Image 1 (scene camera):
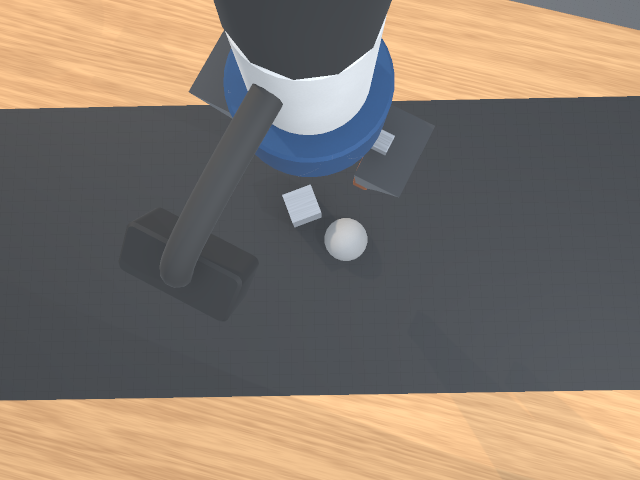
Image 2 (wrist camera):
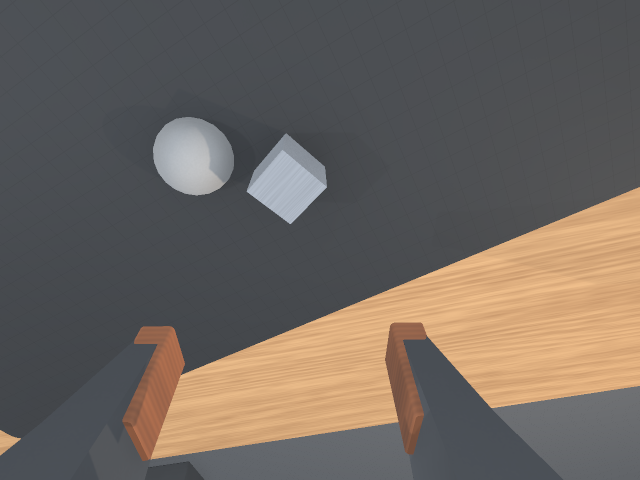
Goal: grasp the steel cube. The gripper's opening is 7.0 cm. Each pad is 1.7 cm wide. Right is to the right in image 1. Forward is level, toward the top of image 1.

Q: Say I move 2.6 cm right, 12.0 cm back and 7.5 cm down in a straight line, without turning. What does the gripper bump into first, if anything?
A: Nothing
